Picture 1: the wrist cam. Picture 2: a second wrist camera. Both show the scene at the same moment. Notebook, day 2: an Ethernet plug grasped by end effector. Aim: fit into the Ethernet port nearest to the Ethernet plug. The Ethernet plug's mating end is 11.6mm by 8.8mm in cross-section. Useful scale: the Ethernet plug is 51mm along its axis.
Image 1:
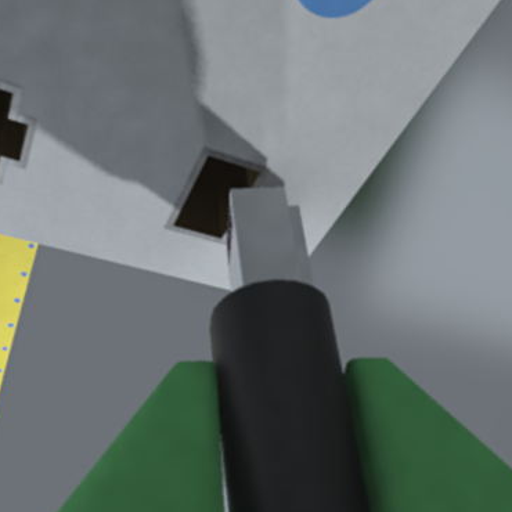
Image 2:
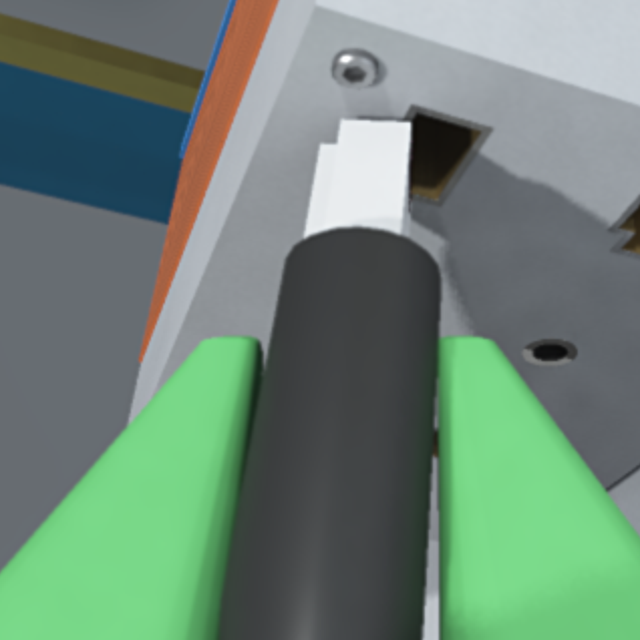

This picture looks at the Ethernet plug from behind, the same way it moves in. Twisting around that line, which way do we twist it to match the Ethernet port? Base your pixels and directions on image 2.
Clockwise.

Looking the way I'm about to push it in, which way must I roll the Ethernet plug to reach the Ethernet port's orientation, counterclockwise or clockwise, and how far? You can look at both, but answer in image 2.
Clockwise, 21.8°.

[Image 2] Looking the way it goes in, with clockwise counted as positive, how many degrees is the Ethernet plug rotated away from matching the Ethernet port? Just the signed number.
-21.8

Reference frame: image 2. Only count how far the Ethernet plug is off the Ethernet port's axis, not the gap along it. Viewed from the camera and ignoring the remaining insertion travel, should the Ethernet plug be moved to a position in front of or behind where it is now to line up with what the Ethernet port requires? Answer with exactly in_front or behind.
behind

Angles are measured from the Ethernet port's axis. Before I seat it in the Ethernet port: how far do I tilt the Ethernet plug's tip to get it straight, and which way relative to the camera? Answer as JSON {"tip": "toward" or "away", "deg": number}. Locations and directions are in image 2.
{"tip": "toward", "deg": 4.6}

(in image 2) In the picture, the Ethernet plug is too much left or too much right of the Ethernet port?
Too much left

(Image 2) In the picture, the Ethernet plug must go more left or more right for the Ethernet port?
More right

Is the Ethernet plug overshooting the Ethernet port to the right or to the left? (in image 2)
left

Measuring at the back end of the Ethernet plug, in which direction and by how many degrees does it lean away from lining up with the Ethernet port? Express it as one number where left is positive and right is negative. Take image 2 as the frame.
+2.0°

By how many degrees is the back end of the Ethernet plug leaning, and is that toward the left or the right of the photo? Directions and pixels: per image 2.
2.0°, toward the left.
